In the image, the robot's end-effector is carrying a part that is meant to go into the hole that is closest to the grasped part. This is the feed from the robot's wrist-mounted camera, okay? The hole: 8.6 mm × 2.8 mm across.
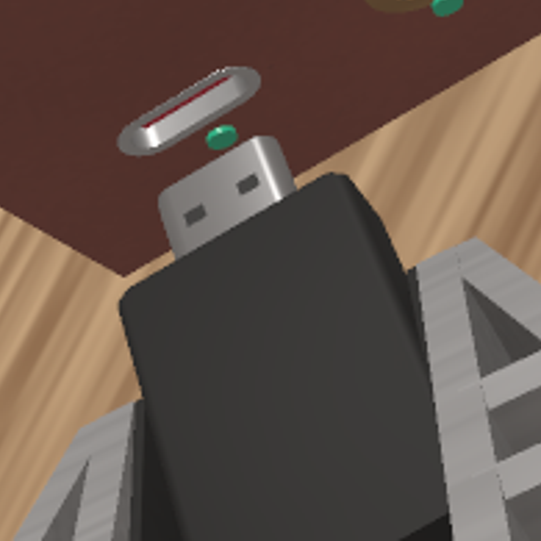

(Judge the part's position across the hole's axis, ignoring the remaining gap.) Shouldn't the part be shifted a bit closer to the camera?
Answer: No
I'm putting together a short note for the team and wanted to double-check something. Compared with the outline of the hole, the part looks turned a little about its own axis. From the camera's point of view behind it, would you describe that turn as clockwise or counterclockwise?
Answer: Clockwise
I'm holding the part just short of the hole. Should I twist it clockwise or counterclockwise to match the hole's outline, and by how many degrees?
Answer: Counterclockwise, 5 degrees.
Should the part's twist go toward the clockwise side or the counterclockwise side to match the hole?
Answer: counterclockwise
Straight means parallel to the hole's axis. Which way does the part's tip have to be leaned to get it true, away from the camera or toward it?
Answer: Toward
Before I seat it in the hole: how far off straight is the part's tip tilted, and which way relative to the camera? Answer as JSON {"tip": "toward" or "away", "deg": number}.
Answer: {"tip": "away", "deg": 13}
